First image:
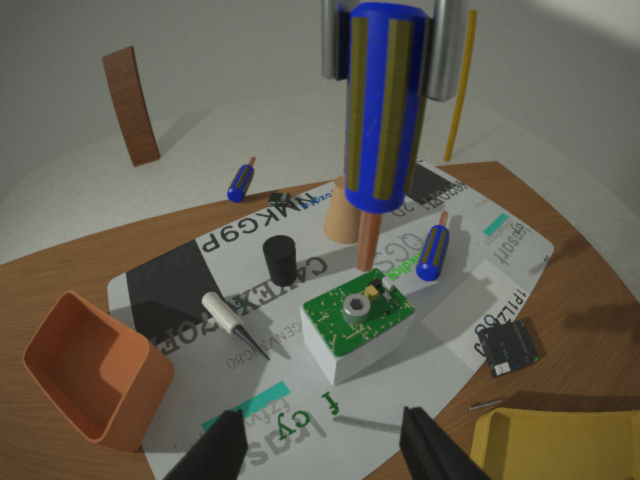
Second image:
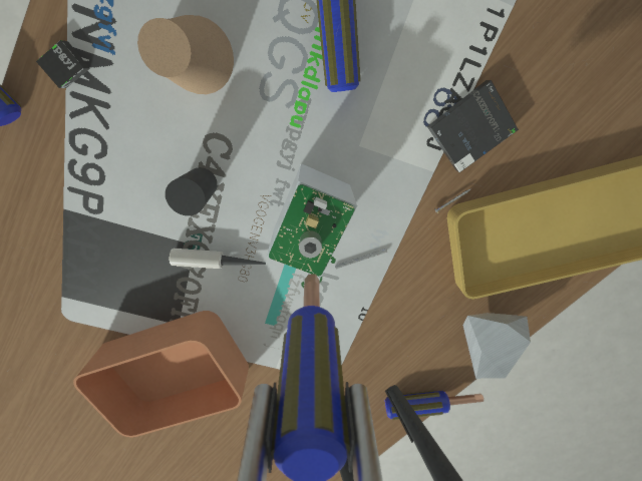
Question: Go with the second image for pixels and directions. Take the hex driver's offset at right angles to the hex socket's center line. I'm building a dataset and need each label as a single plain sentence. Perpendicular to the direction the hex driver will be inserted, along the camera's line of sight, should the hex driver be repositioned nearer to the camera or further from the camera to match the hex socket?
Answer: It should be repositioned nearer to the camera.

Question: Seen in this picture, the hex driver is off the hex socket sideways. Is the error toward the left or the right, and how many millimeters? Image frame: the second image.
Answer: Toward the right, 1.3 mm

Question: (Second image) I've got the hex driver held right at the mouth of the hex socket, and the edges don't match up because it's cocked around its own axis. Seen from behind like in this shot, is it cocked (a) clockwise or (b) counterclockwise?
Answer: b

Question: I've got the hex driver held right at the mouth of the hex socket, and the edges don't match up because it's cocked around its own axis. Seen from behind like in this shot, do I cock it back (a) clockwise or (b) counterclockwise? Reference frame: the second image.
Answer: a
